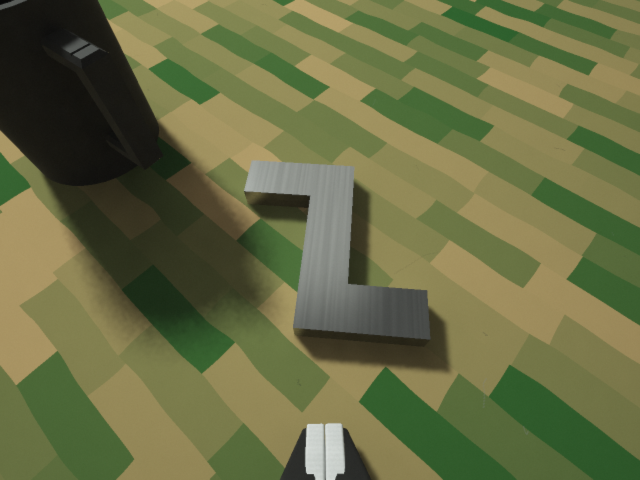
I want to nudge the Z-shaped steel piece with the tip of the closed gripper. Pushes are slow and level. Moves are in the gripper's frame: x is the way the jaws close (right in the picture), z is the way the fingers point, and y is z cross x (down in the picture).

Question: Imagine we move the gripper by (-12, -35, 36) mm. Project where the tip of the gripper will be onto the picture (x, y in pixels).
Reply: (296, 302)

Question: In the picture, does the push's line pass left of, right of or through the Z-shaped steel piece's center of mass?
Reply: Left of it

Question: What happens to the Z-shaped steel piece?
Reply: It slides, and turns clockwise by about 5° (seen from above).

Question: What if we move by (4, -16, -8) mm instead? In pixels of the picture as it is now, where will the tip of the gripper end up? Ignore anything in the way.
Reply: (336, 408)
